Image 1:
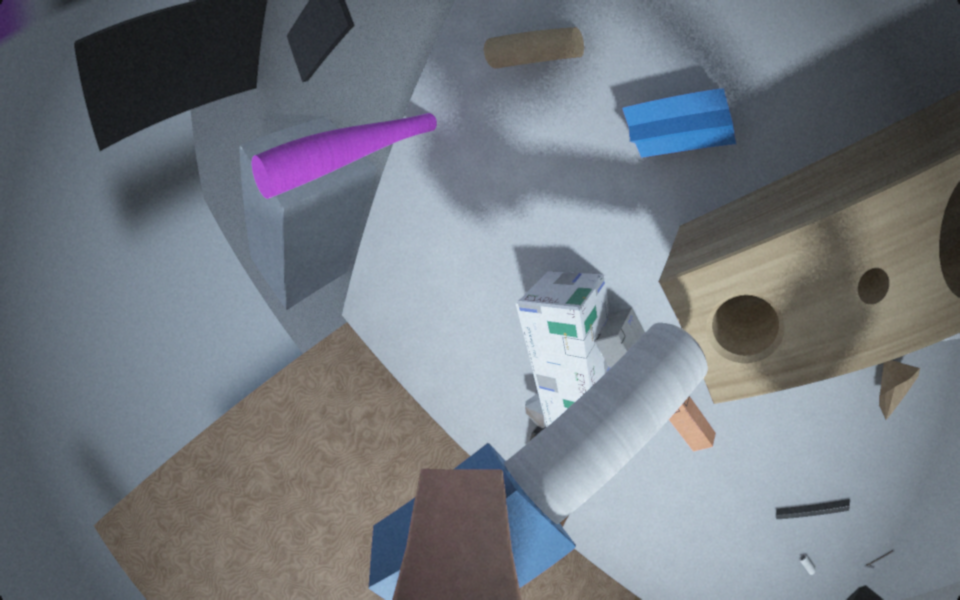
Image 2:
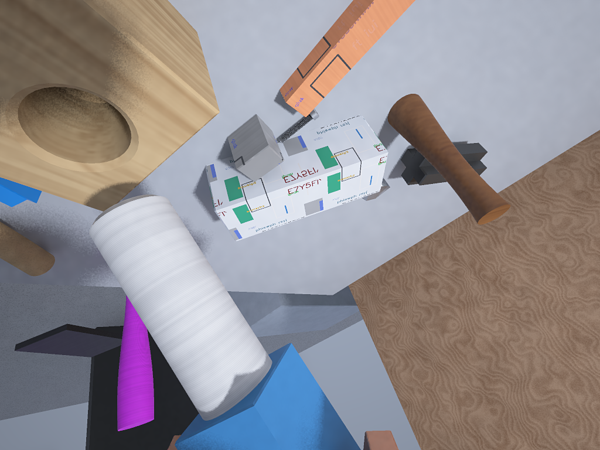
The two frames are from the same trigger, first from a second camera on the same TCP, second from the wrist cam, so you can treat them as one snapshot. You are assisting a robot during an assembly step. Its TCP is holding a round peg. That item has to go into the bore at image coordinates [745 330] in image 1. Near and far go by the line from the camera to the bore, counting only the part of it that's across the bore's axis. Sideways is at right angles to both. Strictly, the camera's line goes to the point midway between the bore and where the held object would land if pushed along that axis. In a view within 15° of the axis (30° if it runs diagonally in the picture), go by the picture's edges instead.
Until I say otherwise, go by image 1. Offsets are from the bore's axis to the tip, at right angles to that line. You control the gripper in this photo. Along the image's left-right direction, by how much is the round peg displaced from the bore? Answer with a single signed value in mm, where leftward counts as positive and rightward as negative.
+22.3 mm
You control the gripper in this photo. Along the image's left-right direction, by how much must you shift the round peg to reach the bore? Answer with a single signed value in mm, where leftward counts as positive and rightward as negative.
-22.3 mm
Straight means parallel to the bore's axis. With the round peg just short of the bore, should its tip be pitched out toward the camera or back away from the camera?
Back away from the camera
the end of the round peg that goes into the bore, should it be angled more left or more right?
left
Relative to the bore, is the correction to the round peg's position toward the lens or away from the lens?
Toward the lens
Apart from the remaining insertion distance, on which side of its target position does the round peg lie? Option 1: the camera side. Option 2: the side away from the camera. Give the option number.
2
